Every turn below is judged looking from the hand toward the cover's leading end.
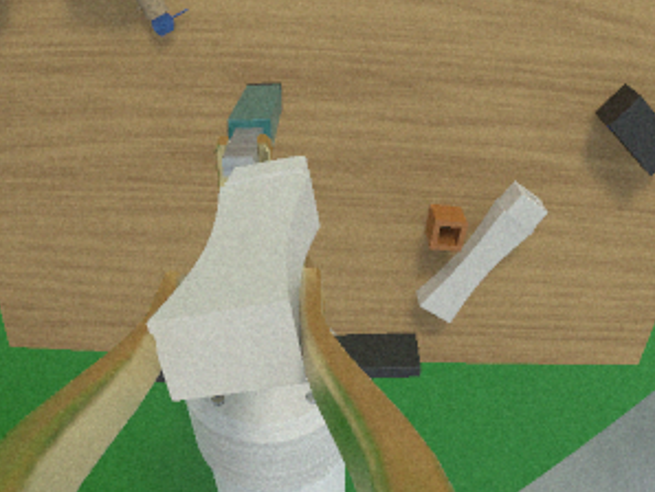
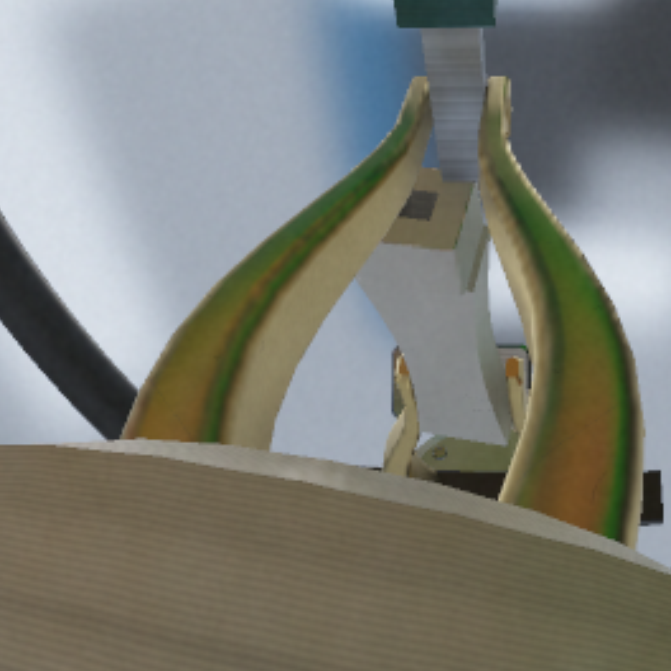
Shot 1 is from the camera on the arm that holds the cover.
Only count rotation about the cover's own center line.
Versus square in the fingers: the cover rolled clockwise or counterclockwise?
counterclockwise
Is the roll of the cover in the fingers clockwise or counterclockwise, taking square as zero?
counterclockwise
